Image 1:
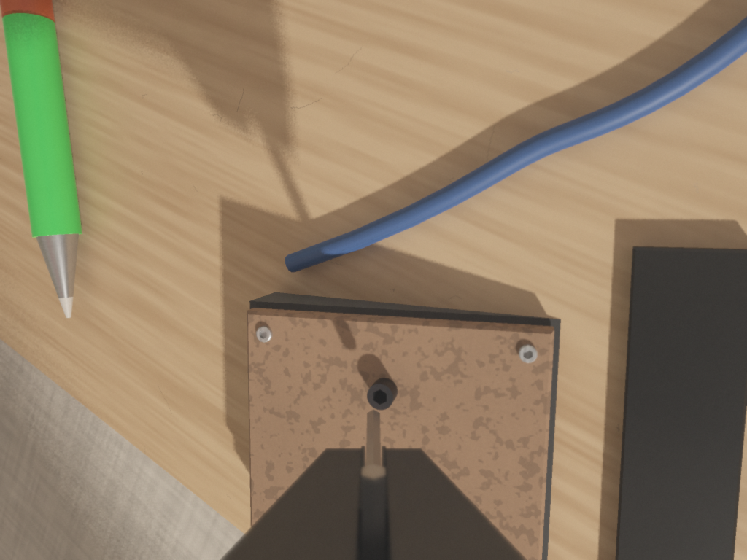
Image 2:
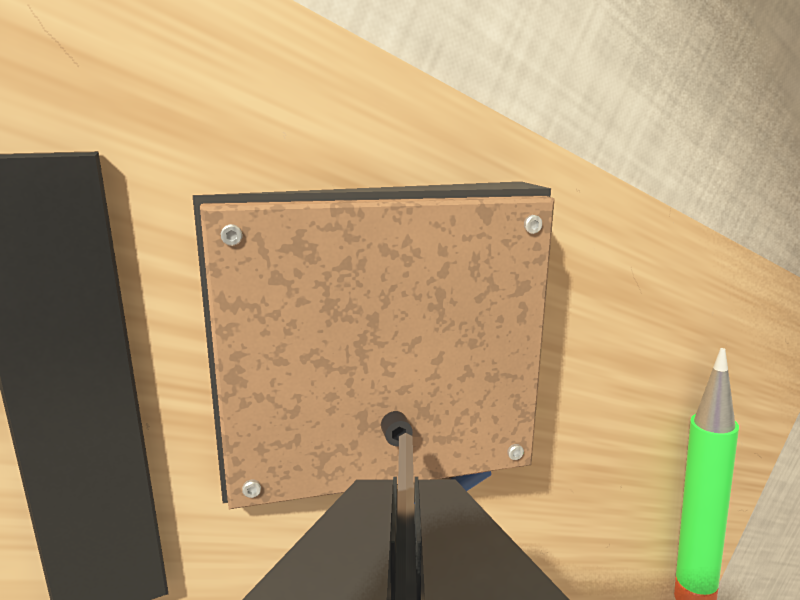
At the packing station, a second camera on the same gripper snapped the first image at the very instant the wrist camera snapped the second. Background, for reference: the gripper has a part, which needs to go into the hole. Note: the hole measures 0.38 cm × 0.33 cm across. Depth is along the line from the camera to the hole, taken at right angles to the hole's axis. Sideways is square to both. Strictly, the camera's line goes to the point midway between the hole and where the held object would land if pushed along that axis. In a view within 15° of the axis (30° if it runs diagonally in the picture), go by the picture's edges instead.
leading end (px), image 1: (373, 415)
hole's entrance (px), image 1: (379, 397)
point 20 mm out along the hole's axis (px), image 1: (355, 429)
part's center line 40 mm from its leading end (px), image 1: (373, 532)
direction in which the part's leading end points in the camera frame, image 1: [0.00, -0.22, 0.98]
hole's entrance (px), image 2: (399, 433)
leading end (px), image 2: (405, 439)
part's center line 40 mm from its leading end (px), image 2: (405, 559)
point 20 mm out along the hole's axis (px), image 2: (424, 485)
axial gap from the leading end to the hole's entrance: 6 mm
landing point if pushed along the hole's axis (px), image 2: (398, 425)
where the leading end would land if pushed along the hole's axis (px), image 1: (380, 406)

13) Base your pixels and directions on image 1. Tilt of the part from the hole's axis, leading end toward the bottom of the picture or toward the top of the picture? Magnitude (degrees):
up, 5.1 degrees

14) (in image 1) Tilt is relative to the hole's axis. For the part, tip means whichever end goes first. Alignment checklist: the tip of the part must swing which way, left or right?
right

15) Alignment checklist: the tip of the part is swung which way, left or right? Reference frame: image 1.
left

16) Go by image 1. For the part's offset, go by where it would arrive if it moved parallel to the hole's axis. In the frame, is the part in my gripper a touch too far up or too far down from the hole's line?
down

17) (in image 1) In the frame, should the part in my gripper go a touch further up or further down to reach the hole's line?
up

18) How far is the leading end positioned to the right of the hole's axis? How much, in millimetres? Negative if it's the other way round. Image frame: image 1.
0

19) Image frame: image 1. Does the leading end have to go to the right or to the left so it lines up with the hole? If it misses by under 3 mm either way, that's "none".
none
